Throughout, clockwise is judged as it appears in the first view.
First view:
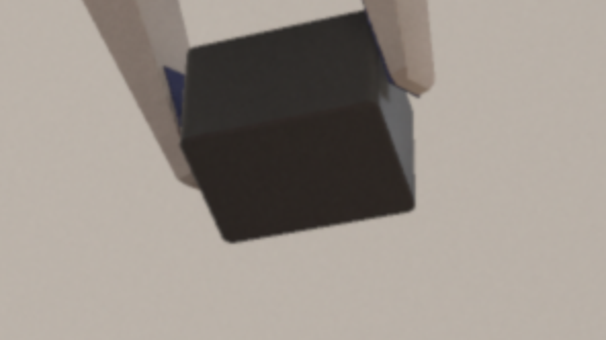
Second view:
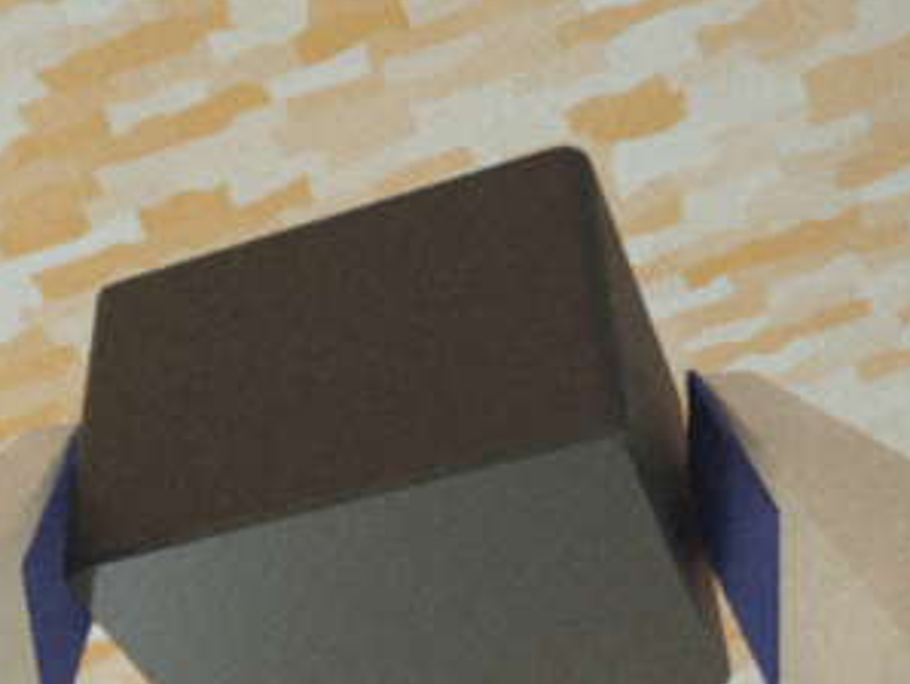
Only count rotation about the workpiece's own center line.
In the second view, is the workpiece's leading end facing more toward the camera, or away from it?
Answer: Away

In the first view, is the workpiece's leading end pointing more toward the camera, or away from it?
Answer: Toward

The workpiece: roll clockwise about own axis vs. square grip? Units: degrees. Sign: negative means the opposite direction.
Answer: +18
